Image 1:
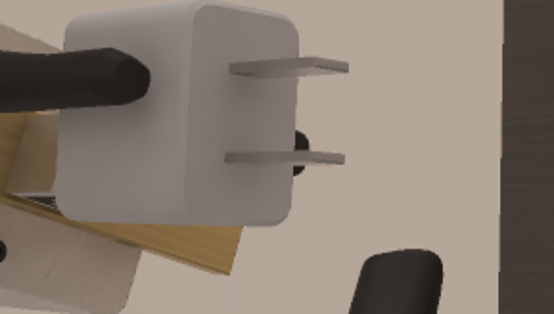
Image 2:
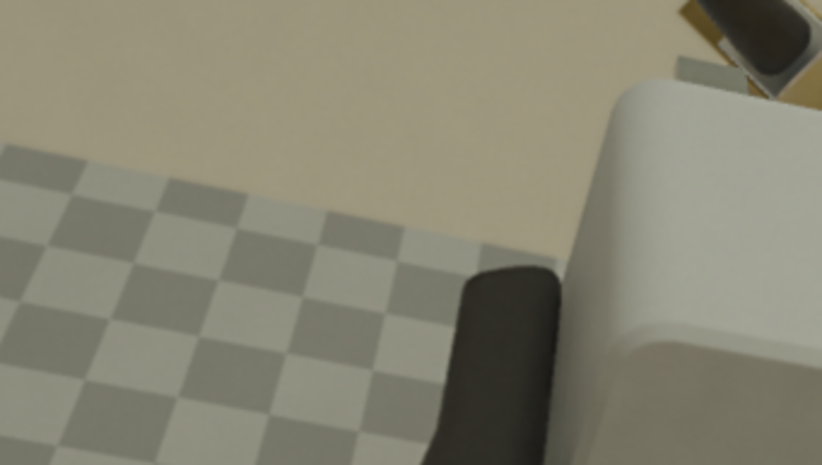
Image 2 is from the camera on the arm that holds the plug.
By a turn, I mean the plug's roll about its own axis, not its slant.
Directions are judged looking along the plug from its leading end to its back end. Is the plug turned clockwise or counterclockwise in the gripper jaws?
counterclockwise
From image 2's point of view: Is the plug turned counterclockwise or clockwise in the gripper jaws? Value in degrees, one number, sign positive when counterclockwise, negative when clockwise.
-15
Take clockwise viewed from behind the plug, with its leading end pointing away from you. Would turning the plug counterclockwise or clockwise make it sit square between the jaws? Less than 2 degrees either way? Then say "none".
counterclockwise
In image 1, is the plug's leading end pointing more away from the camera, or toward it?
toward
